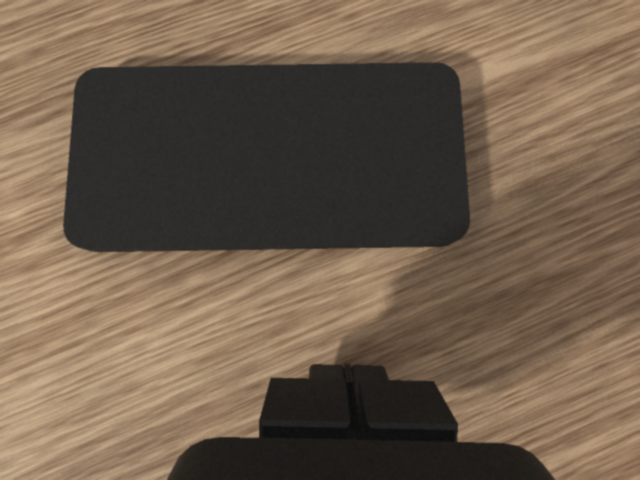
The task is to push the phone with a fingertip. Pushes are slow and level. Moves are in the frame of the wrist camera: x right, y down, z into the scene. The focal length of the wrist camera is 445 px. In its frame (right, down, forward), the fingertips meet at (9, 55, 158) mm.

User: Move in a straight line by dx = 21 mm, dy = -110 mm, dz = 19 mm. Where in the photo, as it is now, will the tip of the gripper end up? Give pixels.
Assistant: (397, 100)

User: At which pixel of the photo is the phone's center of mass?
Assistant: (268, 156)

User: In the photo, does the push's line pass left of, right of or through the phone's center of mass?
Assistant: Right of it

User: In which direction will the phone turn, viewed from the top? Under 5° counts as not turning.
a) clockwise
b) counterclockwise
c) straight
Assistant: b

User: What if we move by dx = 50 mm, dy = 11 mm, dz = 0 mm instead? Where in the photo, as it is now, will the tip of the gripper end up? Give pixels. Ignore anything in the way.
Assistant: (488, 423)
